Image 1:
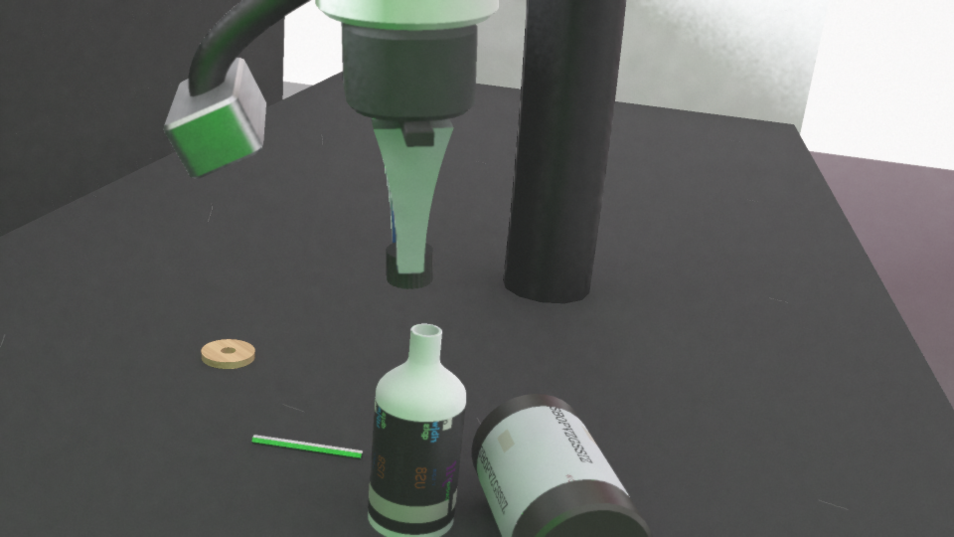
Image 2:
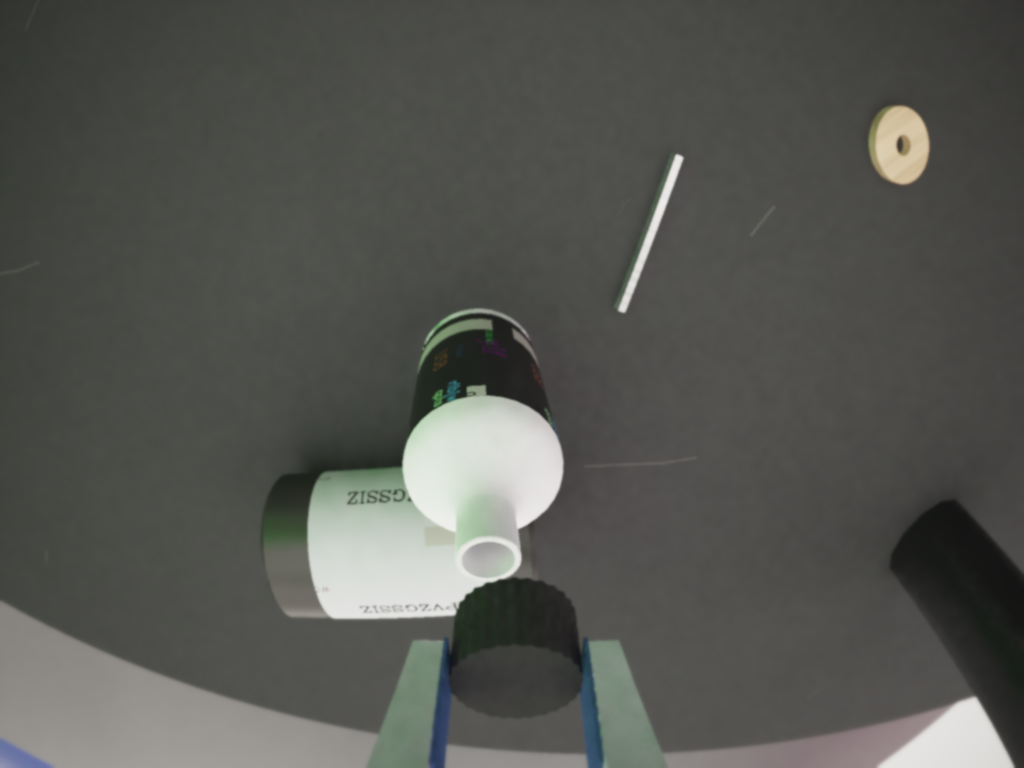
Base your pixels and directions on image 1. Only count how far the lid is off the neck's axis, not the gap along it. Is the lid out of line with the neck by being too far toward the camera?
No

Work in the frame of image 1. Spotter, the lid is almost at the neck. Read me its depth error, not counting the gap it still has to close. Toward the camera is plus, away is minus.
-3 mm

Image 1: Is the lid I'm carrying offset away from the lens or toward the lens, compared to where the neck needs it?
It's offset away from the lens.

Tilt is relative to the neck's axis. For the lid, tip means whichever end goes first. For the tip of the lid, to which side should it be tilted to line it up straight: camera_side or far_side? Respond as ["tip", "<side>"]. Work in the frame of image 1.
["tip", "camera_side"]

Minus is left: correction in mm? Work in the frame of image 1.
9 mm

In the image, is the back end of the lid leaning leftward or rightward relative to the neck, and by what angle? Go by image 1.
Leftward, 4°
